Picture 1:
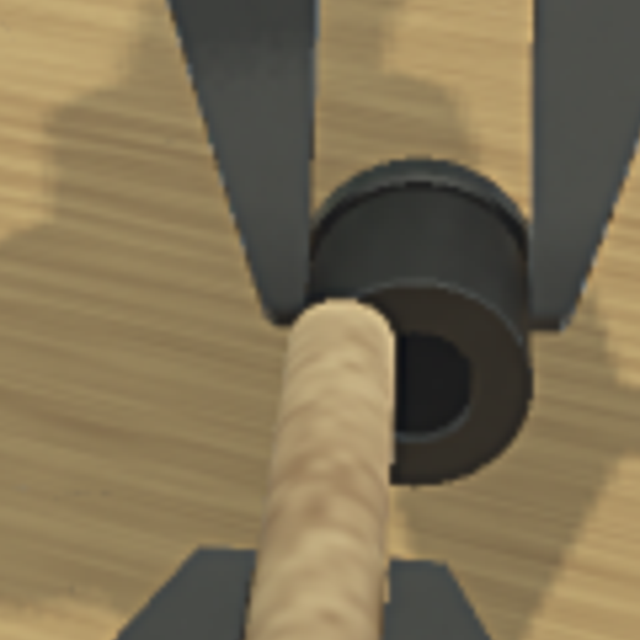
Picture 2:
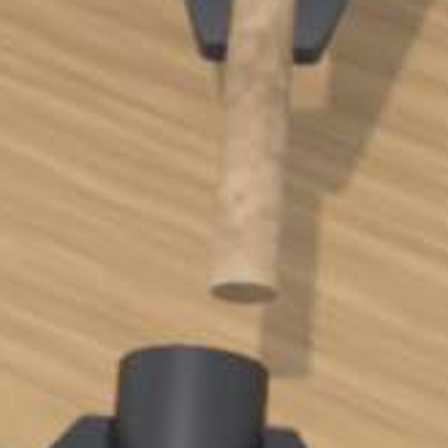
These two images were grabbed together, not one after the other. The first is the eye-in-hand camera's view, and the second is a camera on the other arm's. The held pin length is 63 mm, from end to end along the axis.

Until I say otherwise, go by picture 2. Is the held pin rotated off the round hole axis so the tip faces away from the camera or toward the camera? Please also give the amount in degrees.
away, 2°

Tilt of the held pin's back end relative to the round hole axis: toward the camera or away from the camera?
toward

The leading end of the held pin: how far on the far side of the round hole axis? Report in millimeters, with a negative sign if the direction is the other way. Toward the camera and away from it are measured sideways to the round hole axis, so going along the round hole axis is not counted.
-10.1

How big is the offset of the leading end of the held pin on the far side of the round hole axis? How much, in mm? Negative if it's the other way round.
-10.1
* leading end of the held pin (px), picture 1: (341, 350)
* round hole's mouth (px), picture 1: (414, 388)
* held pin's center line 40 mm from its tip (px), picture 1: (321, 561)
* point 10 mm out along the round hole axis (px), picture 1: (413, 435)
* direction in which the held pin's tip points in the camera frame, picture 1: [0.05, -0.55, 0.84]
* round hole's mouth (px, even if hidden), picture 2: (194, 368)
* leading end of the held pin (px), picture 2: (243, 293)
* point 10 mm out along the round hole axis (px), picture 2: (198, 312)
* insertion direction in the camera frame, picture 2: [-0.08, 0.98, -0.20]
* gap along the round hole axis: 10.1 mm
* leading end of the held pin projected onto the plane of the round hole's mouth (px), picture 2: (239, 353)
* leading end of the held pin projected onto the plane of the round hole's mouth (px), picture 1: (346, 304)
